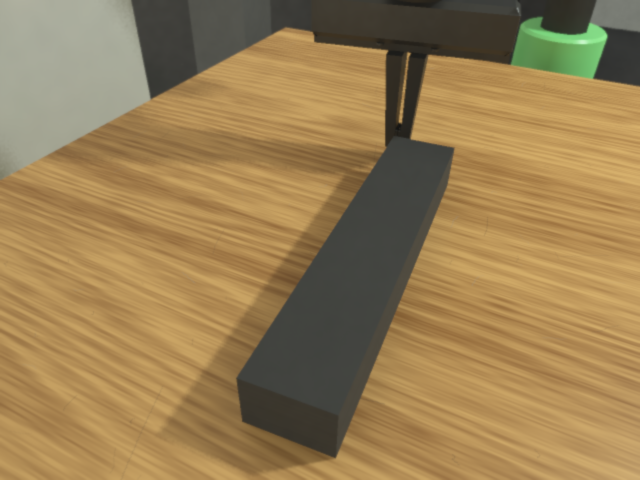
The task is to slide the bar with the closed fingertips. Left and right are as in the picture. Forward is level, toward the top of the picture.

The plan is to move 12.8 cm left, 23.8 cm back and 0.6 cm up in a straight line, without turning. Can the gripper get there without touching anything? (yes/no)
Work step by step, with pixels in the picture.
Path of the gripper's tip: (397, 145) to (115, 445)
Height above the table: 1.1 cm to 1.7 cm
After 1.5 cm, a finger hits the bar at (393, 136).
Answer: no
